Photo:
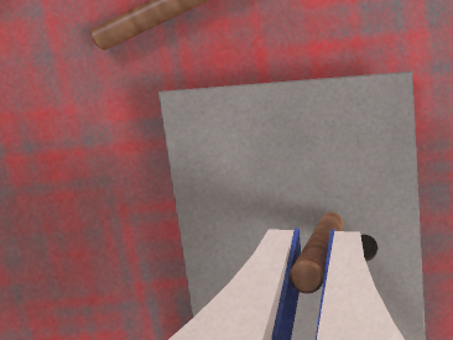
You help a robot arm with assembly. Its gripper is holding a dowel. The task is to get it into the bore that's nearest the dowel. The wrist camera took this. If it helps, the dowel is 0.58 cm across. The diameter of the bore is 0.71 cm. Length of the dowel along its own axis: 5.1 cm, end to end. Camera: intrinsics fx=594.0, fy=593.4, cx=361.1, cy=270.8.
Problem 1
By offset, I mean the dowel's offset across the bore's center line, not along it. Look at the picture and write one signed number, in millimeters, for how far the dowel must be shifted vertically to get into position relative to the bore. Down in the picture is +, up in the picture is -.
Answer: +6.7 mm

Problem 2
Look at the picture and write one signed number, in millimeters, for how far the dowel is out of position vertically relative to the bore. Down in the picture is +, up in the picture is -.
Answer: -6.7 mm

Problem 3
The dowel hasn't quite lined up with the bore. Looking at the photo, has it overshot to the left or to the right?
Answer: It has overshot to the left.
